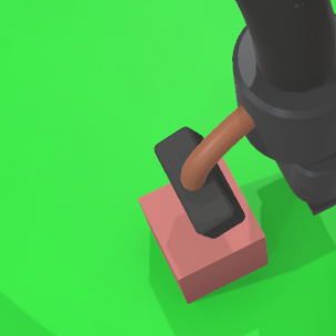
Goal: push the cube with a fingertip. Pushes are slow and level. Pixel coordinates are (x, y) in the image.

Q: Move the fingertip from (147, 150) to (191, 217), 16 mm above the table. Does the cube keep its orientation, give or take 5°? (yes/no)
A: yes
